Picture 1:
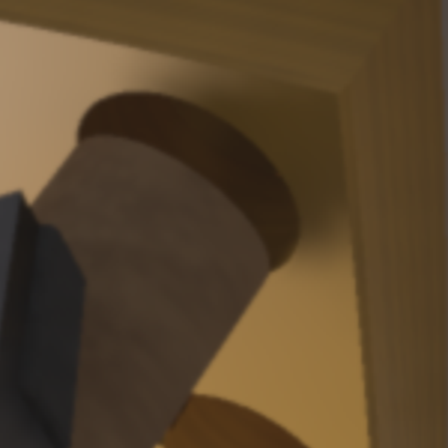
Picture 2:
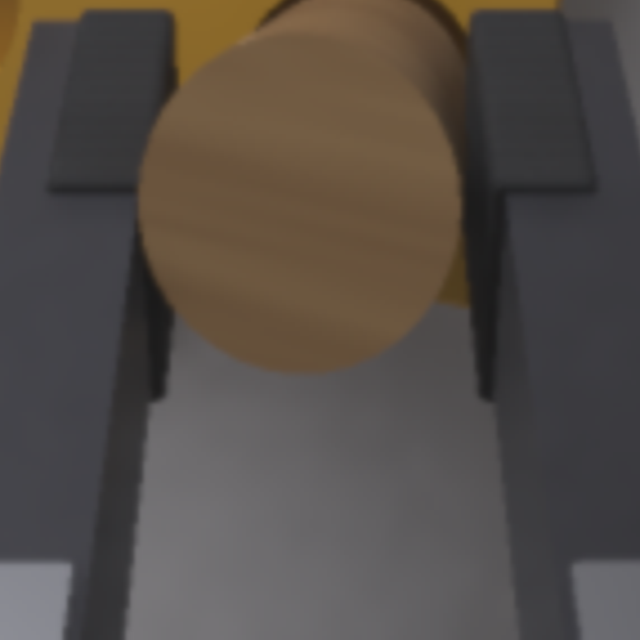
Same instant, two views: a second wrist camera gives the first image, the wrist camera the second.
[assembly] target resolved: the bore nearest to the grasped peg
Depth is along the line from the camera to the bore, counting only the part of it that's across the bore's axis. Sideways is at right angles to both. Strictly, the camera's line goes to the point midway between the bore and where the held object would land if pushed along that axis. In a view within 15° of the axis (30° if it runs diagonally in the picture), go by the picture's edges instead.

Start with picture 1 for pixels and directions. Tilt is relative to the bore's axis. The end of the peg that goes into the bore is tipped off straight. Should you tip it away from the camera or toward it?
away
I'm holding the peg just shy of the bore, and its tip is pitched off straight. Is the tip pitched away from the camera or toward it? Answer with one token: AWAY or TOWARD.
TOWARD
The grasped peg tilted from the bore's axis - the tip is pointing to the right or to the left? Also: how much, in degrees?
1 deg right
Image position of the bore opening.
(185, 188)
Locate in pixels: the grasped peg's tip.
(168, 217)
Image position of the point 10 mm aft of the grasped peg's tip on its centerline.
(118, 286)
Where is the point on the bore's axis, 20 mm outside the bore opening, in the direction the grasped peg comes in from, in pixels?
(94, 318)
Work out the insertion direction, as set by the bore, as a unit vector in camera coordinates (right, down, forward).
[0.46, -0.77, 0.44]
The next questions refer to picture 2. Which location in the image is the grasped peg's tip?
(357, 106)
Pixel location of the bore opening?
(359, 96)
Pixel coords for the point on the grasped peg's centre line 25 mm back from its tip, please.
(334, 142)
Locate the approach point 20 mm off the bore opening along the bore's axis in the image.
(364, 147)
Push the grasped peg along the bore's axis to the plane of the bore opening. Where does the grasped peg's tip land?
(356, 96)
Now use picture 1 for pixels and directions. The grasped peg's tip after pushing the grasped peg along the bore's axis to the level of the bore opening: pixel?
(186, 191)
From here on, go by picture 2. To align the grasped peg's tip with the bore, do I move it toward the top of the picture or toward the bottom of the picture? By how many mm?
0.0 mm
